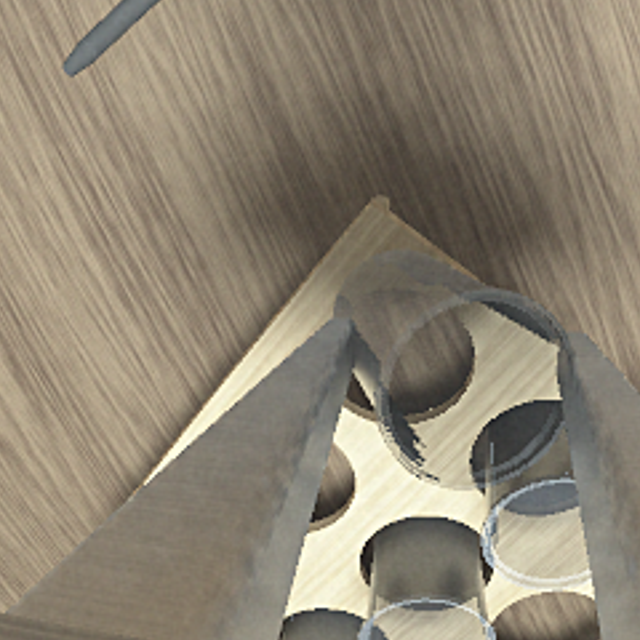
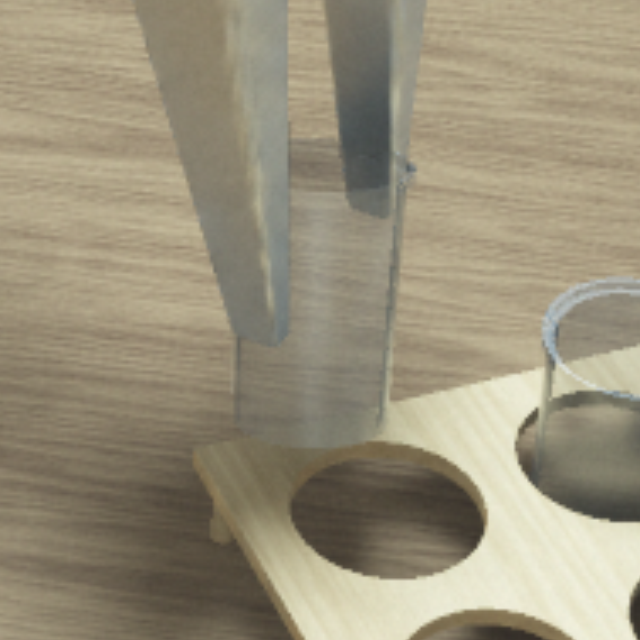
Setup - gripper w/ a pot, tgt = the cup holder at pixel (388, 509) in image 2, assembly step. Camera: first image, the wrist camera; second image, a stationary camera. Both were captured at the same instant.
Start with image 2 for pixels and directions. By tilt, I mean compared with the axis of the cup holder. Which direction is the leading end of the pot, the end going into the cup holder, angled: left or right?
right
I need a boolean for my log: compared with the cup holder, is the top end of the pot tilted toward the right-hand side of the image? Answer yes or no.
no
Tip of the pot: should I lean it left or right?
Left.
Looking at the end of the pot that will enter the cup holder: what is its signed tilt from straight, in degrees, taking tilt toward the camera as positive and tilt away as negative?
21°
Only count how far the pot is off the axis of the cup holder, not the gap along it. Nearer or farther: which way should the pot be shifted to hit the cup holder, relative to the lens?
Nearer
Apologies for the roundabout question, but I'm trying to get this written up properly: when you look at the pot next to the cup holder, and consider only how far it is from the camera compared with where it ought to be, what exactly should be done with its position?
Move it closer to the camera
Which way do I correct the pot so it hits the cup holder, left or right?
right
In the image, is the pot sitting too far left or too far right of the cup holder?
Left
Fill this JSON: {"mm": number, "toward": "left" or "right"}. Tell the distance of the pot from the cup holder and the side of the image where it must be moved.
{"mm": 18, "toward": "right"}
